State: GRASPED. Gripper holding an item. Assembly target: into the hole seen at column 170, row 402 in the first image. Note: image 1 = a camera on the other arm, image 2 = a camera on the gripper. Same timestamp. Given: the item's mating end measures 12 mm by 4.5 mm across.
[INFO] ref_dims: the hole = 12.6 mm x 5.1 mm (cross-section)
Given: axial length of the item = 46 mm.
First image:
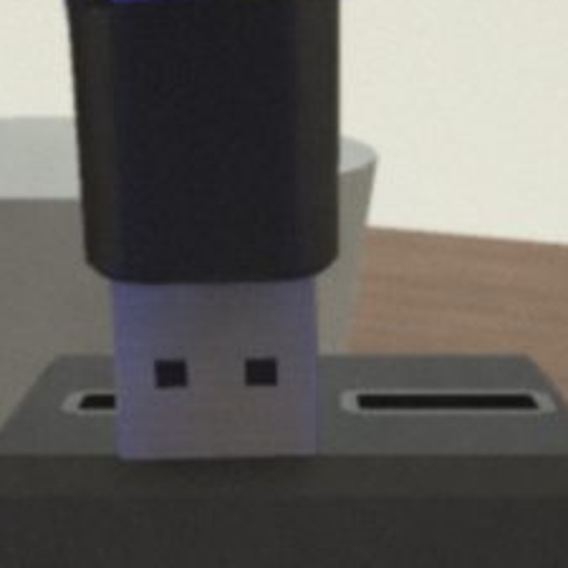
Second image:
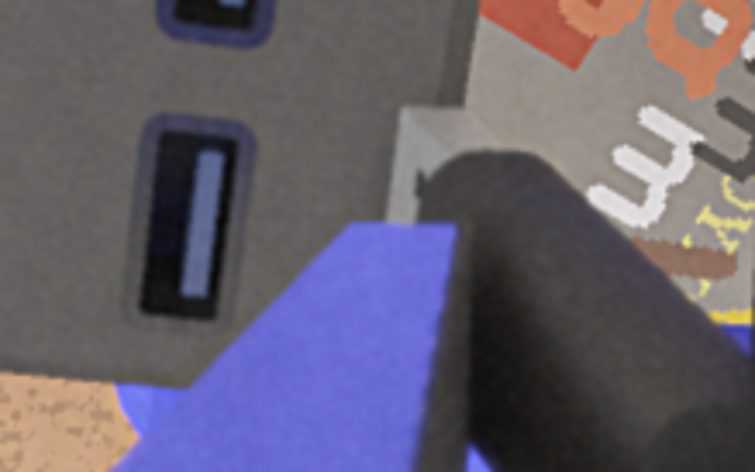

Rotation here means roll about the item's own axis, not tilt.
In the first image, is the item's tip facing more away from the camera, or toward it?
away
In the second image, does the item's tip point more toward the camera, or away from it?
away
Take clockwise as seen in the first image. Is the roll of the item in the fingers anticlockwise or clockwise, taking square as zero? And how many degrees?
8 degrees clockwise
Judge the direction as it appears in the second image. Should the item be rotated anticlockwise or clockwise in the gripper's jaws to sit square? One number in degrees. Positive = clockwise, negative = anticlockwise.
-8
